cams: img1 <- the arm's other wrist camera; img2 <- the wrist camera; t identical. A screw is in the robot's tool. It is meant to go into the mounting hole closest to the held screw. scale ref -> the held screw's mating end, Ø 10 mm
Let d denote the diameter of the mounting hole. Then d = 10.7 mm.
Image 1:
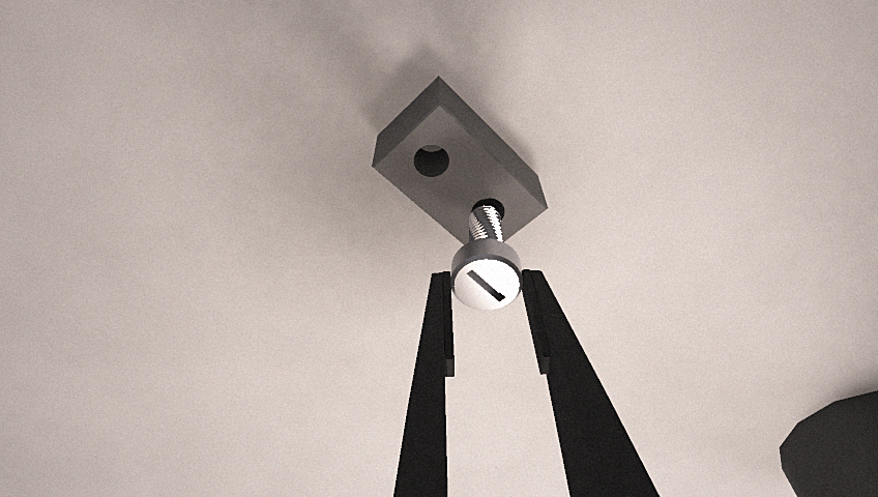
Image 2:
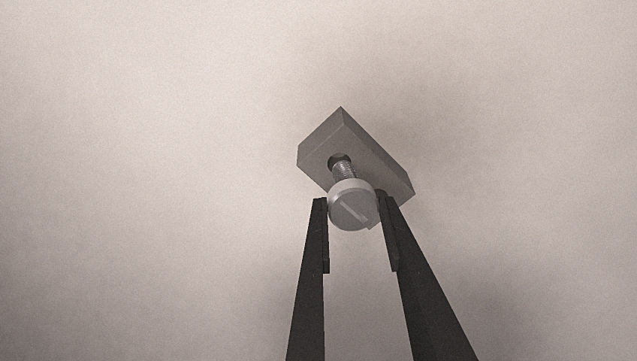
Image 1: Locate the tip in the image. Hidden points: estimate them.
(484, 218)
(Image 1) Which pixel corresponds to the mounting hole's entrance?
(488, 212)
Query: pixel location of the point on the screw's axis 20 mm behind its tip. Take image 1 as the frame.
(485, 256)
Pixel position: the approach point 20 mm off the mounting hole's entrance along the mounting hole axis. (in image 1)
(493, 249)
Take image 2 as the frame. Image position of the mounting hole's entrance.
(339, 163)
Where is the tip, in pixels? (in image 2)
(343, 170)
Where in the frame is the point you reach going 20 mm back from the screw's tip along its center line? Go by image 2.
(349, 193)
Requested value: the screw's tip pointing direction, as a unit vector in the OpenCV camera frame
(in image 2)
[-0.07, -0.48, 0.87]
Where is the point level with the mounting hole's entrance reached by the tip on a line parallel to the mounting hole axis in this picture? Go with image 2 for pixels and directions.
(342, 165)
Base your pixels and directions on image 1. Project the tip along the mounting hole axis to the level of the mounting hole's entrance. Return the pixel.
(483, 210)
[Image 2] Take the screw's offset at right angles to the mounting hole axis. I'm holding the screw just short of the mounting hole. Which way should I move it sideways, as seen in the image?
Left.
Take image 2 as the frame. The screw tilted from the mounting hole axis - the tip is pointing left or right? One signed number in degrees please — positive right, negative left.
-3
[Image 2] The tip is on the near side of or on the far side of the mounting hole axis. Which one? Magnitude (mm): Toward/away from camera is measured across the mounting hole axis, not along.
far side, 0.9 mm
